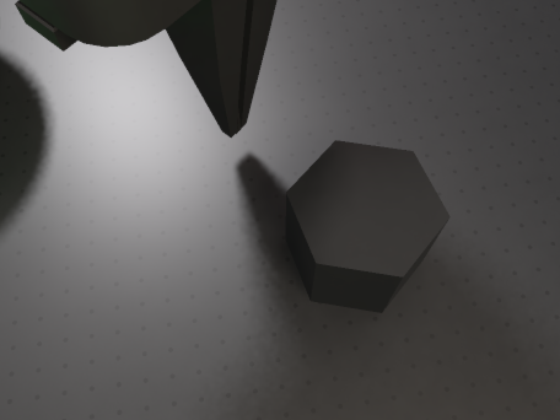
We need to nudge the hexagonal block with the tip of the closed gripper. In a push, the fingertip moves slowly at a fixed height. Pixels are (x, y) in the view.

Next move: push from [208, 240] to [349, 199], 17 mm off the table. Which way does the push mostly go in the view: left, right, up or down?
right

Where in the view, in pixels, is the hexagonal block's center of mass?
[359, 229]

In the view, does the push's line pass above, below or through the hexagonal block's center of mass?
Above it

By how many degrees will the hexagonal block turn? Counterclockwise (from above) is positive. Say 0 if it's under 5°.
-39
